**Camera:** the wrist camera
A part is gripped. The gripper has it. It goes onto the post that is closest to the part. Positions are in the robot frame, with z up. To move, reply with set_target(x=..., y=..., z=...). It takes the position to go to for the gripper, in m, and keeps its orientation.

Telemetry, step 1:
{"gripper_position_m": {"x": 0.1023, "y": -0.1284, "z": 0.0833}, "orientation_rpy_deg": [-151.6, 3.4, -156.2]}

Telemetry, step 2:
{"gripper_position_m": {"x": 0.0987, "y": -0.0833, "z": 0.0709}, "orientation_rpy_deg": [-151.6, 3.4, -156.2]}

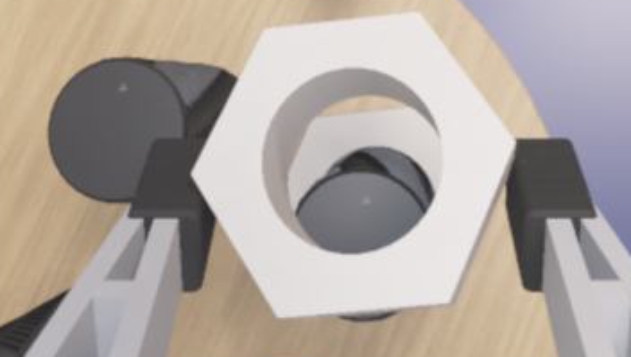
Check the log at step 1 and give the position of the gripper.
{"x": 0.1023, "y": -0.1284, "z": 0.0833}
